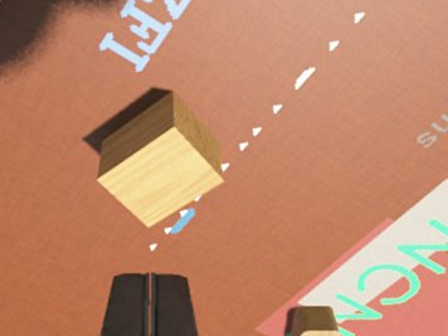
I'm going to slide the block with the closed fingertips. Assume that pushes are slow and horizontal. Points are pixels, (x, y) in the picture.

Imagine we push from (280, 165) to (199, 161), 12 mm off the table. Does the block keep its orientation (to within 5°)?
Yes
